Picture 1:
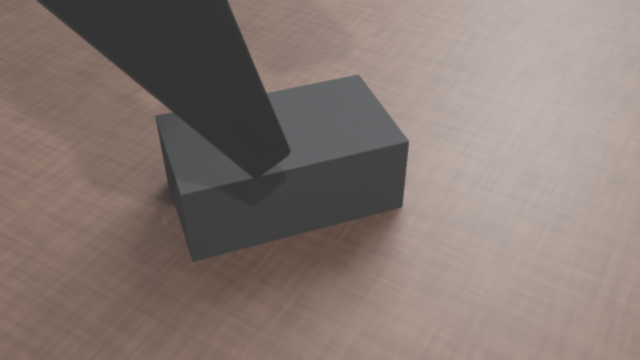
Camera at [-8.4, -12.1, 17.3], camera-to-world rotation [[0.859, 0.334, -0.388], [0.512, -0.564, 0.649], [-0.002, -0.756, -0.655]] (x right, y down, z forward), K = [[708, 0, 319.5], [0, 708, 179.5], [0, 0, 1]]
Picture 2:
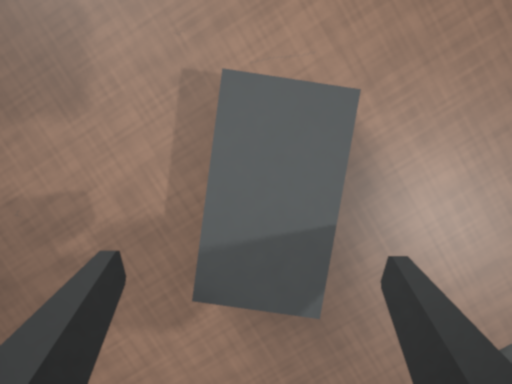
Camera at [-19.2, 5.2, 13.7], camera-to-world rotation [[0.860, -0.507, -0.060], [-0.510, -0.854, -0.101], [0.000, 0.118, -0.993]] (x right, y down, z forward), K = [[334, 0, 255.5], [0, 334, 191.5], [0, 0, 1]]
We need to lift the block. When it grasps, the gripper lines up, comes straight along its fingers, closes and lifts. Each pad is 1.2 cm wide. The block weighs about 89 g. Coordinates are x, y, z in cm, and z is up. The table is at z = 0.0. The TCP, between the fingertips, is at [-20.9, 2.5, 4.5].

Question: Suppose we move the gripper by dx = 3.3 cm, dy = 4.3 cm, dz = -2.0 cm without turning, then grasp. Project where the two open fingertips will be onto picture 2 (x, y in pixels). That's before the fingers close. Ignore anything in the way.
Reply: [159, 81] and [387, 86]

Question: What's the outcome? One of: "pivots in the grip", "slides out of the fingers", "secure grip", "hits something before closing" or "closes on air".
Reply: secure grip

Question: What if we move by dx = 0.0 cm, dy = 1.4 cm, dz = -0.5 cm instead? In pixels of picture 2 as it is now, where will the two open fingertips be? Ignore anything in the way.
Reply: [103, 218] and [355, 223]
